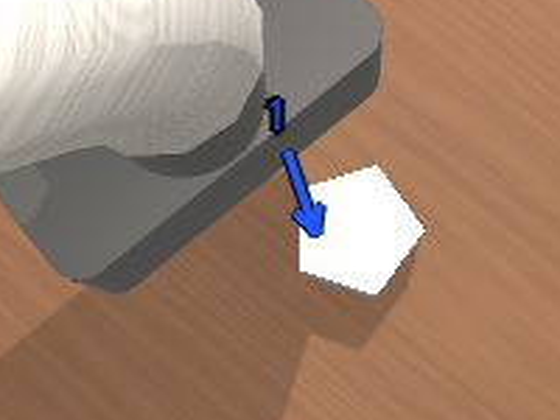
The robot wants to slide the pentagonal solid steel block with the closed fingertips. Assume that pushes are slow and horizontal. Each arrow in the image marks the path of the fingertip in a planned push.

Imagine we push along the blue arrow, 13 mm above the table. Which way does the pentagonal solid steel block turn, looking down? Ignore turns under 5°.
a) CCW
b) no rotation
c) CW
a
